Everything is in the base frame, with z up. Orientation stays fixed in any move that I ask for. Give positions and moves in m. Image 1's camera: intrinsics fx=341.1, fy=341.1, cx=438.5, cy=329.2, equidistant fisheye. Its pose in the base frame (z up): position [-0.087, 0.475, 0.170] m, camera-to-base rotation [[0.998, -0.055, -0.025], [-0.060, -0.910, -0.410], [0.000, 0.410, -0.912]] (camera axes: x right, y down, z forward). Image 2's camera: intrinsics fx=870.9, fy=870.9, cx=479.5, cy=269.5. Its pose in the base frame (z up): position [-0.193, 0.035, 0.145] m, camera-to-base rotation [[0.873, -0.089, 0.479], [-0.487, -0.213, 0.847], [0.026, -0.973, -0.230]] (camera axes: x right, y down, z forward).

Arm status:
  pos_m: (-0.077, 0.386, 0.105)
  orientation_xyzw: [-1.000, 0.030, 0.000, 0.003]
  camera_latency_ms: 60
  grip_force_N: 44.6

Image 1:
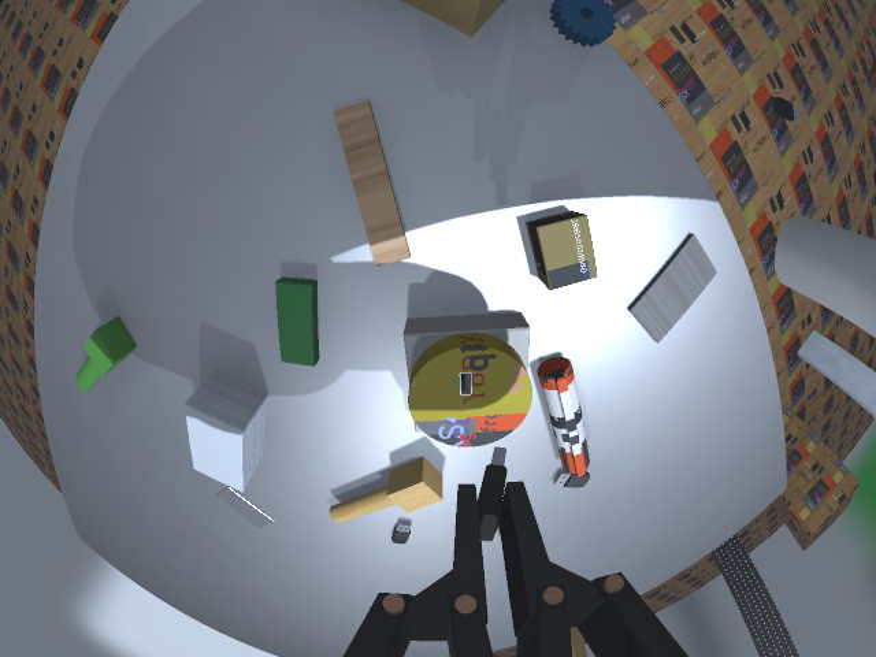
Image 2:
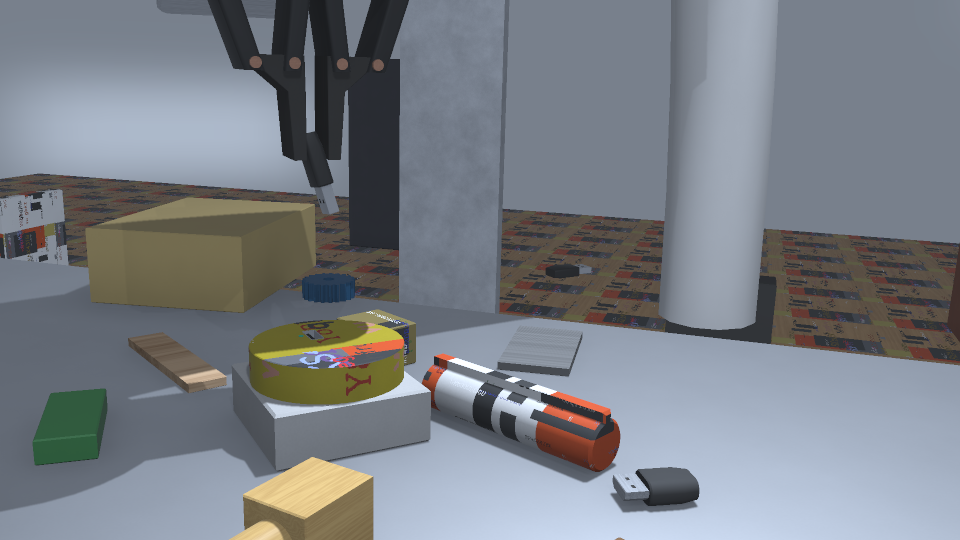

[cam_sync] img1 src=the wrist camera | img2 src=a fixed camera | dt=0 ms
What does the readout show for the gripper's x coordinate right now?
-0.077
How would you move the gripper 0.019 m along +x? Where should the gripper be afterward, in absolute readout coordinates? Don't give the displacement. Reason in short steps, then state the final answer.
Now at (-0.077, 0.386, 0.105)
Move by (0.019, 0.000, 0.000)
x: -0.077 + 0.019 = -0.058
y: 0.386 + 0.000 = 0.386
z: 0.105 + 0.000 = 0.105
So: (-0.058, 0.386, 0.105)
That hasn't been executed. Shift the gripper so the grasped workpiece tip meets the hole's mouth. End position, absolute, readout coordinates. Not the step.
(-0.086, 0.386, 0.052)
